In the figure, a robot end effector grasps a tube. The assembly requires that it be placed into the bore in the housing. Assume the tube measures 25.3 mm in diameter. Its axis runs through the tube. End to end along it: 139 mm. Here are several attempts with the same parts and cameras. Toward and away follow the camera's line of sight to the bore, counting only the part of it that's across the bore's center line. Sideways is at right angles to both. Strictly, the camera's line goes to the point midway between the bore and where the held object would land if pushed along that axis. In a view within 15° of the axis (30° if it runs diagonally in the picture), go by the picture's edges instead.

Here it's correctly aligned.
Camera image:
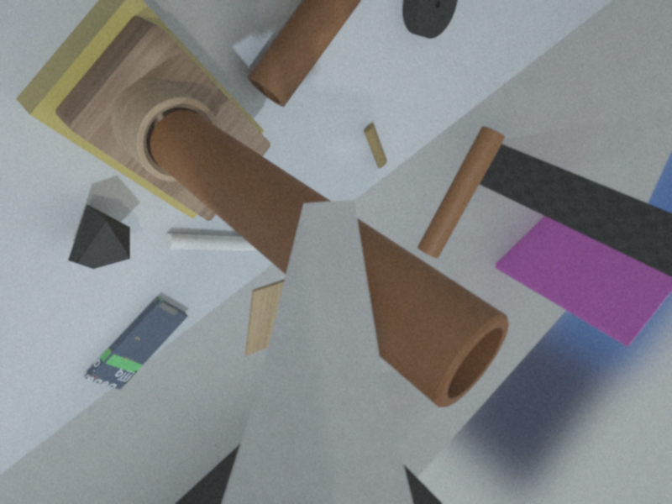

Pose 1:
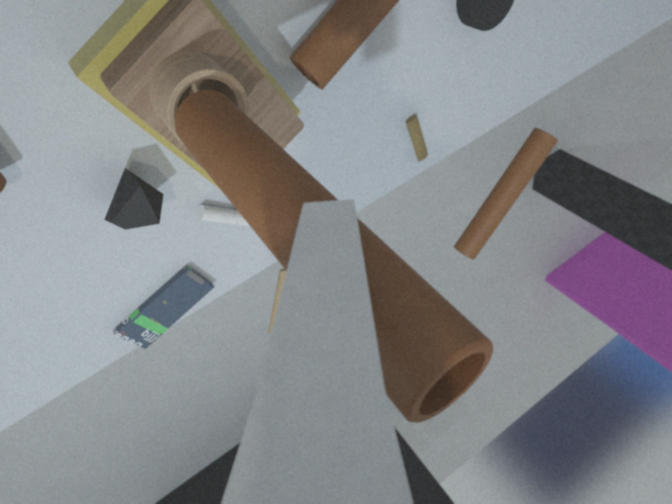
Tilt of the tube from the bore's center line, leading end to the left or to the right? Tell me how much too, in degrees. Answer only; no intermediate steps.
0.9° left
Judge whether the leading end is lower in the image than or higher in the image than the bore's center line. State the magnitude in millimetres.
0.4 mm lower
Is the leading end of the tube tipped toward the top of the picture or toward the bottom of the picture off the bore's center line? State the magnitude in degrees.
2.3° up
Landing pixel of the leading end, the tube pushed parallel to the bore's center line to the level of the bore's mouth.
(201, 116)

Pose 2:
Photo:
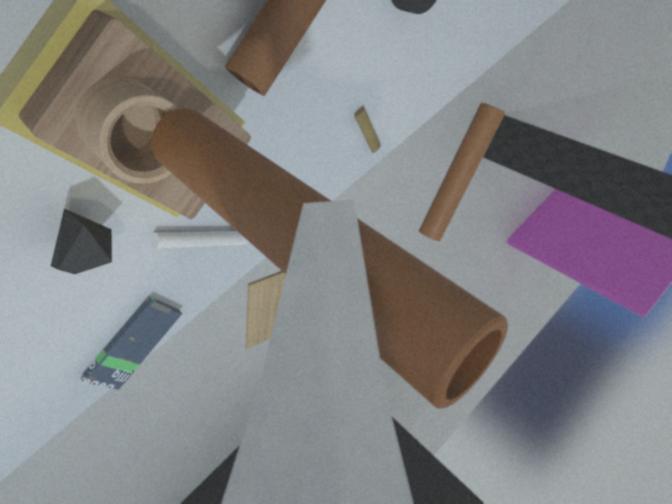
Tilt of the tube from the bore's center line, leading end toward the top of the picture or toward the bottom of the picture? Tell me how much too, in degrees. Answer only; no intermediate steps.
1.0° up
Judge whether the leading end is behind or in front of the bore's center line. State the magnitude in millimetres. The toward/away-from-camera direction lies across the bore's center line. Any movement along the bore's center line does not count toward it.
9.9 mm behind
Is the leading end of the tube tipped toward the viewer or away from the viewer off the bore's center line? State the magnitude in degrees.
0.1° away
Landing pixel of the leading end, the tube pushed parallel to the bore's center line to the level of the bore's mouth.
(180, 138)

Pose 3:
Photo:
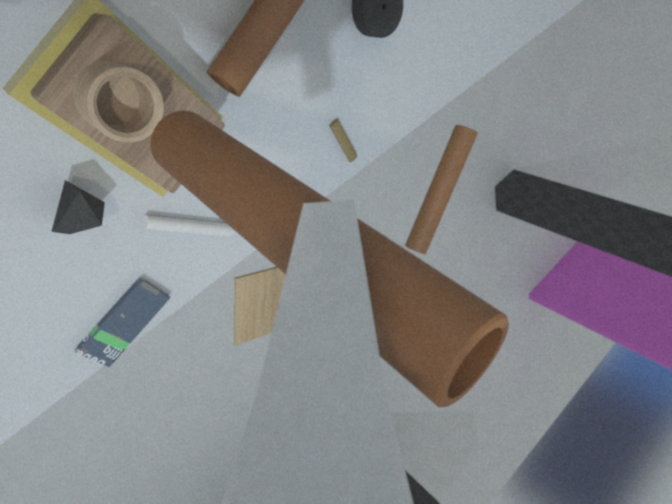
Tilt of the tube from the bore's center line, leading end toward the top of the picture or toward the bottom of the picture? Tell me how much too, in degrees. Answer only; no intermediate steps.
4.7° up
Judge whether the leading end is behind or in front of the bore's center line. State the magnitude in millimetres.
3.7 mm behind
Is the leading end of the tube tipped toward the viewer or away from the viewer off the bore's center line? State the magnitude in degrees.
6.5° toward
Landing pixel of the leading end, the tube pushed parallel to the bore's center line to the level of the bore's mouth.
(132, 115)

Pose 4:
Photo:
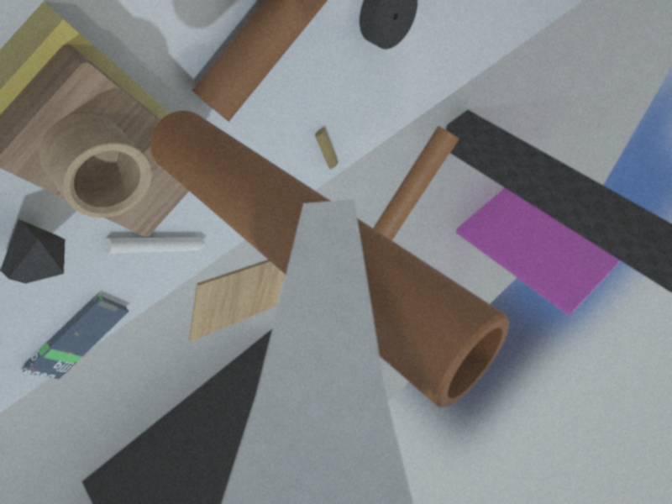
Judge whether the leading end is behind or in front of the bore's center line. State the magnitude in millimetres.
2.6 mm in front
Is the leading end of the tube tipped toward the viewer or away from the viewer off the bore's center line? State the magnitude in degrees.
8.0° away
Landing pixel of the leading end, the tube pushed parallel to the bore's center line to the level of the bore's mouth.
(167, 129)

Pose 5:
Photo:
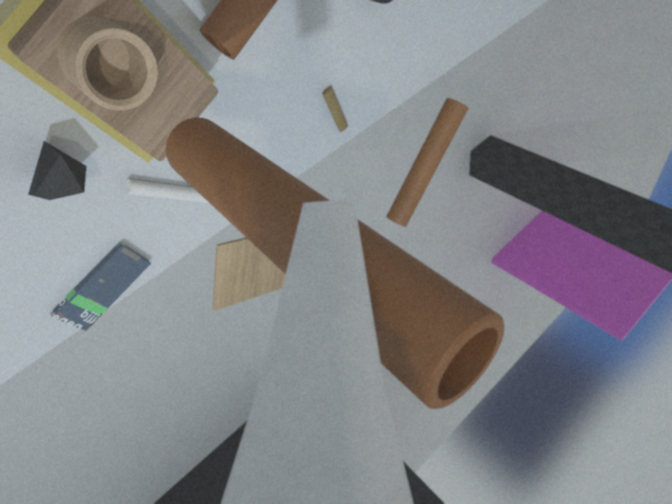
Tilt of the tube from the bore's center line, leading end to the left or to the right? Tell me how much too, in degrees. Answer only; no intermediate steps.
2.9° right
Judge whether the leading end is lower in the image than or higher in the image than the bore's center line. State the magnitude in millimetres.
18.9 mm lower
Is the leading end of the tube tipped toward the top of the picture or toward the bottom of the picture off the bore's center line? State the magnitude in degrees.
2.7° down
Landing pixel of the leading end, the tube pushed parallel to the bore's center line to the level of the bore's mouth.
(144, 109)

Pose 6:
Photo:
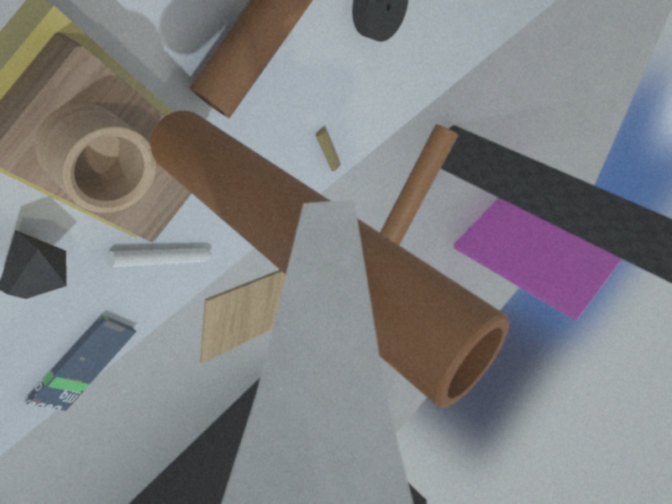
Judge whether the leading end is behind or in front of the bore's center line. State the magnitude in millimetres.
11.7 mm behind
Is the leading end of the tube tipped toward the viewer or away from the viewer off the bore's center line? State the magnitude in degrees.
5.2° away
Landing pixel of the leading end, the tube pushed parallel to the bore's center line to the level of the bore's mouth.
(176, 138)

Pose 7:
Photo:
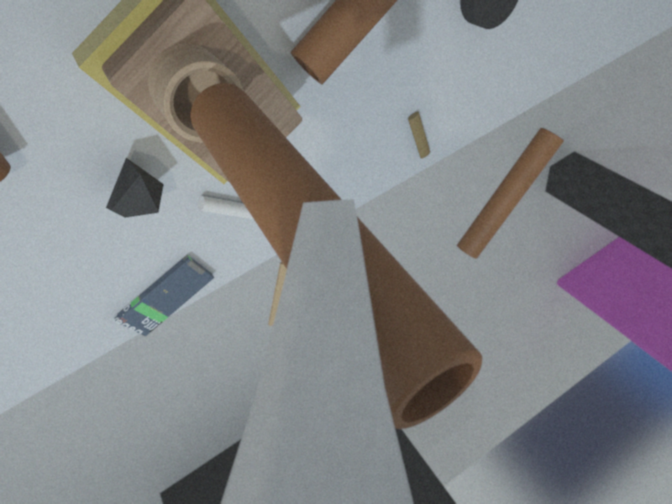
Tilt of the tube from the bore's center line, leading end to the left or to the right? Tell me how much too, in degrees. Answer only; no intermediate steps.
1.6° right
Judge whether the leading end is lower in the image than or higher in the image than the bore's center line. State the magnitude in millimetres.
0.2 mm higher
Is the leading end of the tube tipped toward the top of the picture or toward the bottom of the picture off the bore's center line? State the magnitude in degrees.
2.9° up
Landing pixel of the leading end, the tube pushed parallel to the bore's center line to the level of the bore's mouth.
(211, 102)
